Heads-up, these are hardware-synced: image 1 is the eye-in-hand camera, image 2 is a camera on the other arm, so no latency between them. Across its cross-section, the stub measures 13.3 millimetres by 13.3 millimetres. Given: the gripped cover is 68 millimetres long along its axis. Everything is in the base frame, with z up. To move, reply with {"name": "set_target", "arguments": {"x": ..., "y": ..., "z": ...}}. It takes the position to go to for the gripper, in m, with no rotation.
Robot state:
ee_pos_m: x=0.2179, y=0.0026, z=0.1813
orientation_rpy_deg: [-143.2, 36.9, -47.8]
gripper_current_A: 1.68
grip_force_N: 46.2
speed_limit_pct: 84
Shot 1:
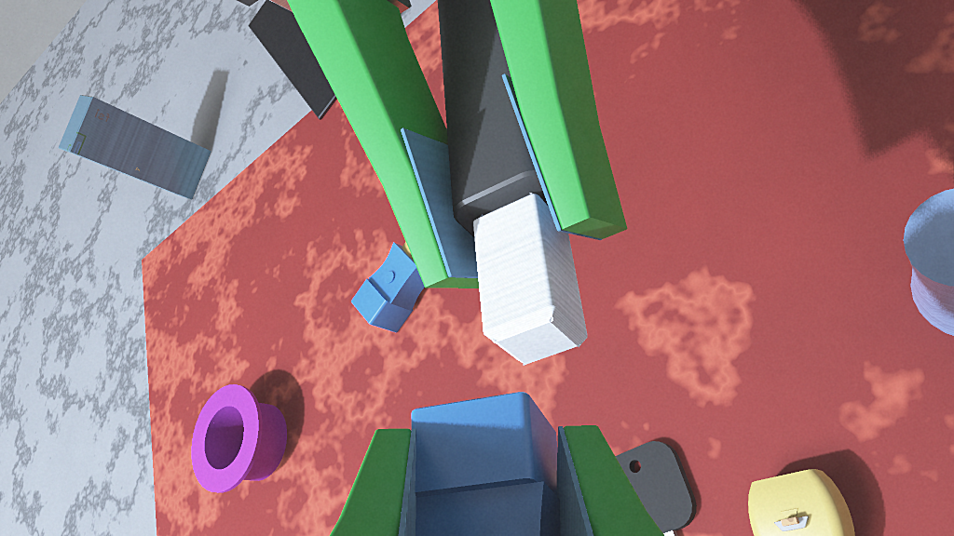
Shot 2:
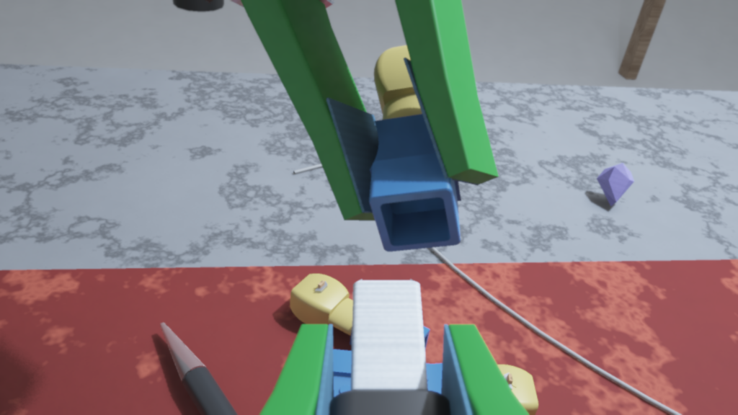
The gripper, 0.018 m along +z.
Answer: {"name": "set_target", "arguments": {"x": 0.2179, "y": 0.0026, "z": 0.1993}}
